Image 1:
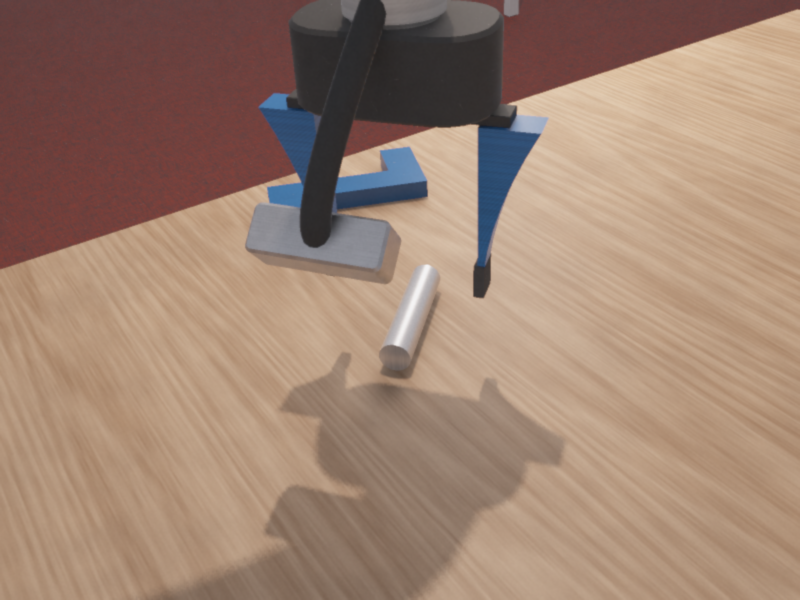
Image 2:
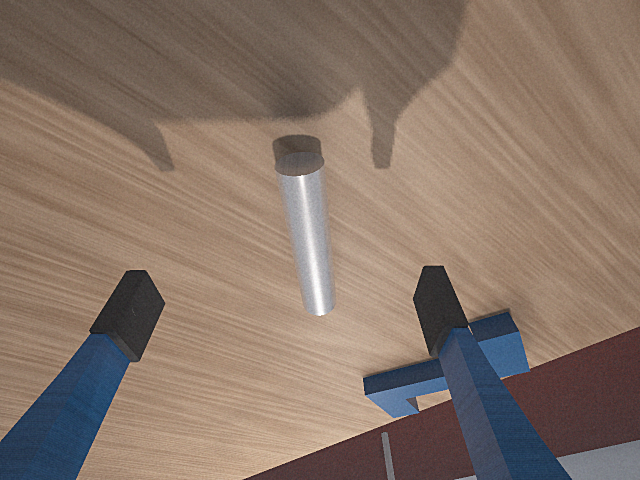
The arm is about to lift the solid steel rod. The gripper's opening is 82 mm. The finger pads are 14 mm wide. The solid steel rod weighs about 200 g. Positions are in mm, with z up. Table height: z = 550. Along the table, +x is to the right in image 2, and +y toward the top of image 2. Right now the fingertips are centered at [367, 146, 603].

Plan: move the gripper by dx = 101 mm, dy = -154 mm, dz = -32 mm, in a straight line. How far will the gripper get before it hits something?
All the way
